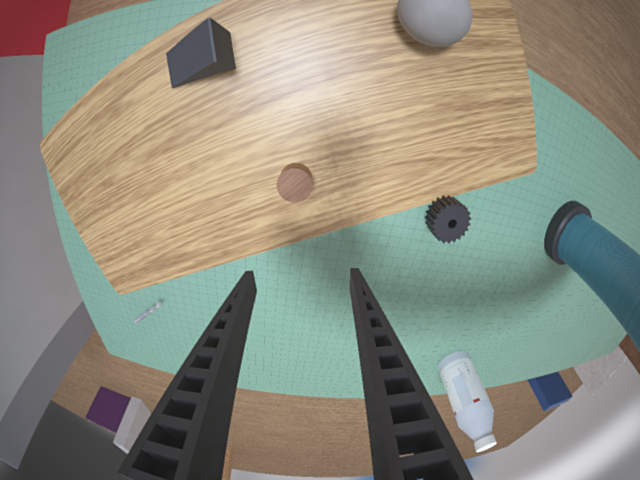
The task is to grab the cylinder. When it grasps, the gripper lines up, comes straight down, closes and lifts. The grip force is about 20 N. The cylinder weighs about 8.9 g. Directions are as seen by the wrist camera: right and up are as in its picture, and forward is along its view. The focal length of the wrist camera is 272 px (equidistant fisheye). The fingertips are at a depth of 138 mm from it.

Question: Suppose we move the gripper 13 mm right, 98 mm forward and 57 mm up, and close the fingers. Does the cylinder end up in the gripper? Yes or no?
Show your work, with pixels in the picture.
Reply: Open fingertips: (296, 199) and (352, 197)
Their height above the table: 12 mm
Way in: a finger hits the cylinder at (295, 202).
Answer: No
